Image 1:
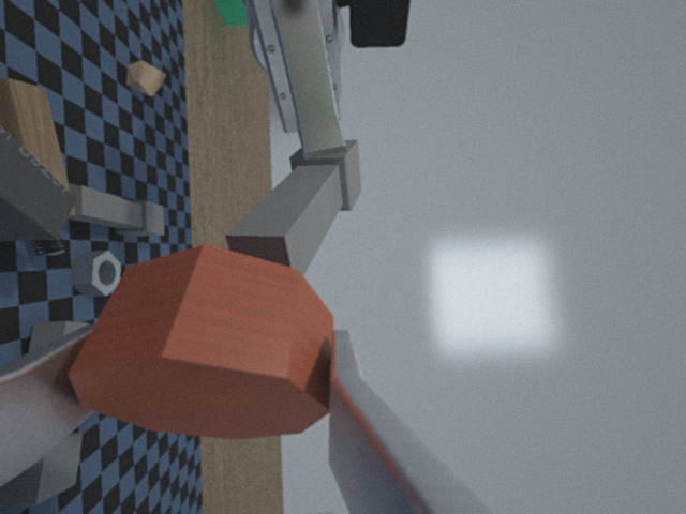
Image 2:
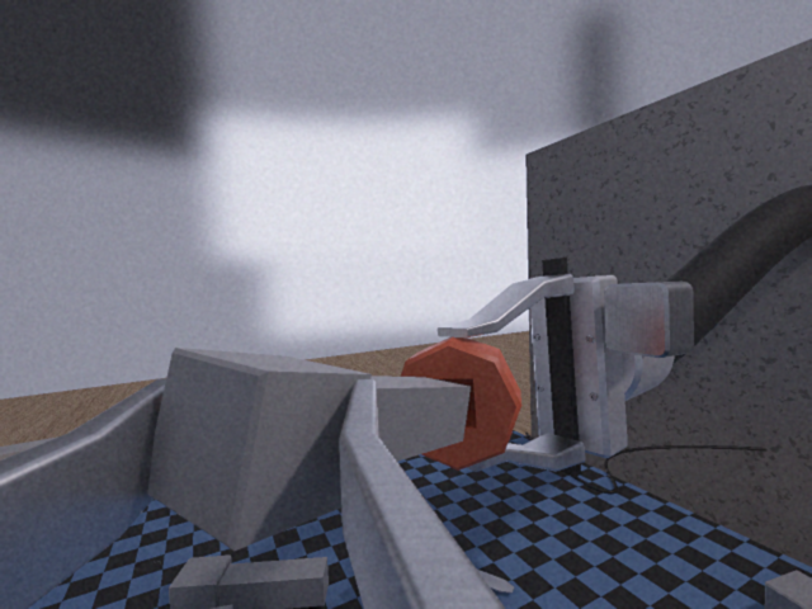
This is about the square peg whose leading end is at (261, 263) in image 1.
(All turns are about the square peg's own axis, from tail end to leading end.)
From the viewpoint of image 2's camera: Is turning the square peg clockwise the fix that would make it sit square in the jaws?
No
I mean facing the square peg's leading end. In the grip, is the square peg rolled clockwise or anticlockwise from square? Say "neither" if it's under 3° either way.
Anticlockwise
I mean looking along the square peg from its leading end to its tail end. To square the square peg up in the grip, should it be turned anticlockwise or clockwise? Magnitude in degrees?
10.3° clockwise
